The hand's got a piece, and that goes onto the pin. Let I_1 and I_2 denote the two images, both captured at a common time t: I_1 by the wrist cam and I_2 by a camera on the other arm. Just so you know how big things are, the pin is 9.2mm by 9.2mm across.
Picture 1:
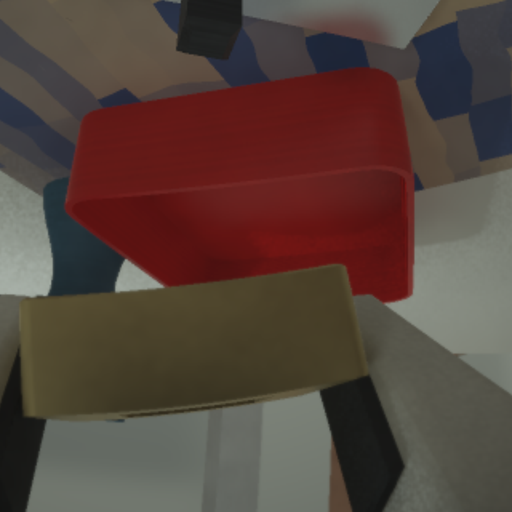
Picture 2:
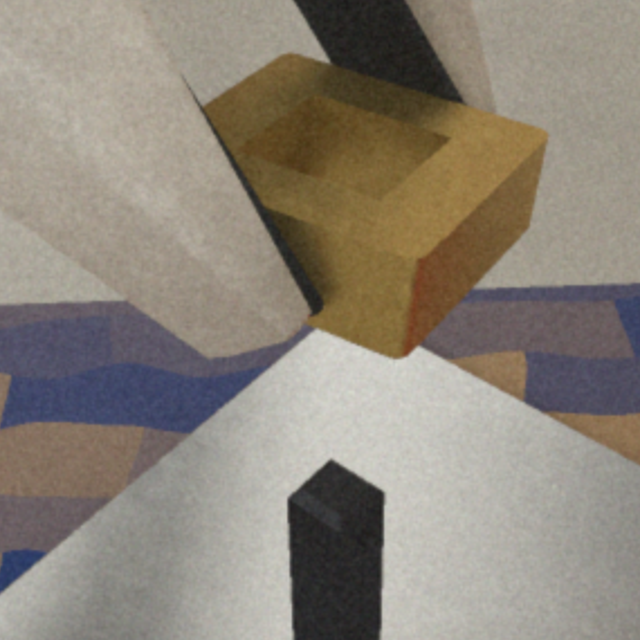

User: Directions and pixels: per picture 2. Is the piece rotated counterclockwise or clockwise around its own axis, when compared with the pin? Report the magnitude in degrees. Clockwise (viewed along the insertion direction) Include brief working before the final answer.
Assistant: Across its leading end, its midline runs from (206, 192) to (472, 289)
Matched to the pin, that would run from (221, 183) to (458, 301)
So it's rolled about 10° counterclockwise
Final answer: counterclockwise, 10°
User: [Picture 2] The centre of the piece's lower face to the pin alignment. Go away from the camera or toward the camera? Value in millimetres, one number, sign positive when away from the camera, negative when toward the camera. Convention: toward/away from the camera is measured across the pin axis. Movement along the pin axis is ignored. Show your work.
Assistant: Picture 2: leading end at (333, 238), pin at (335, 487)
Picture 1: leading end at (182, 317), pin at (207, 45)
Let g be the gap along the axis, d the offset away from picture 2's camera, and s the offset to the right in picture 2
s ≈ -0.1 mm
In picture 2 it looks 27.7 mm out along the axis: 0.64 g + 0.76 d = 27.7
In picture 1 it looks 33.9 mm out along the axis: 0.76 g - 0.31 d + 0.57 s = 33.9
Solving: g = 44.3 mm, d = -0.9 mm
Final answer: 0.9
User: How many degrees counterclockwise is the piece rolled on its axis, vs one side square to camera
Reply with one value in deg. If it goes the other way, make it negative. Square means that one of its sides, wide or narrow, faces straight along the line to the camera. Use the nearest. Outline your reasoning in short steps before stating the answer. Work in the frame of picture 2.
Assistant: Across its leading end, its midline runs from (206, 192) to (472, 289)
Square to the camera, that would run from (184, 220) to (486, 257)
So it's rolled about 25° clockwise
Final answer: -25
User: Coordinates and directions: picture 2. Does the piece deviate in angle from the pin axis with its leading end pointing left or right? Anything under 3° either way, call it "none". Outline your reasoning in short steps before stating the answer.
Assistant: Leading end at (333, 238)
10 mm back along its center line: (343, 160)
If it were straight, that would be at (332, 167)
The difference has a component of 10.6 px right
At about 9.35 px/mm, that's 10.6 / 9.35 = 1.1 mm
Its tail end leans asin(1.1 / 10) = 6° that way, so its leading end points left
Final answer: left
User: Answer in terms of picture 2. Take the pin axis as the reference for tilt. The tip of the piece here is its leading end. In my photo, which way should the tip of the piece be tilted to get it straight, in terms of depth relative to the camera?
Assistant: Away from the camera
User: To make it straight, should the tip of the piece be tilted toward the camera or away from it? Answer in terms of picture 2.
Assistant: The tip should be tilted 9° away from the camera.
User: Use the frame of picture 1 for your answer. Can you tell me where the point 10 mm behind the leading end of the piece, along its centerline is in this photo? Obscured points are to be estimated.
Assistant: (192, 394)
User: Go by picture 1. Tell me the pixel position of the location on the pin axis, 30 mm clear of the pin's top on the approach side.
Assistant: (197, 215)
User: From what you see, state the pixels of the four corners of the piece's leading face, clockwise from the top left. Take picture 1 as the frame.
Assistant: (15, 297), (349, 260), (287, 322), (71, 346)
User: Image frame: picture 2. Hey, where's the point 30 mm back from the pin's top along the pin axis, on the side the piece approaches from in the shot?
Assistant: (334, 323)
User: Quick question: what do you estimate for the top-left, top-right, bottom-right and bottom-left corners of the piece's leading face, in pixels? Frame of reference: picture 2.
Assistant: (122, 252), (278, 139), (533, 225), (402, 365)
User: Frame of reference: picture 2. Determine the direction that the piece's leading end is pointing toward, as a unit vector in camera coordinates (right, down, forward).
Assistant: [-0.04, 0.83, 0.56]
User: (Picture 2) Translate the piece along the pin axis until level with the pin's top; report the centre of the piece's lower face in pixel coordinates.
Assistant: (335, 493)
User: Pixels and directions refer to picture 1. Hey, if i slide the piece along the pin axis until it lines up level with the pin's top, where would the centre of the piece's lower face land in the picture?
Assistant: (202, 46)
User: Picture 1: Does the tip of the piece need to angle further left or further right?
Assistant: Further right
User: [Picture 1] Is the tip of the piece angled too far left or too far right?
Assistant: Too far left
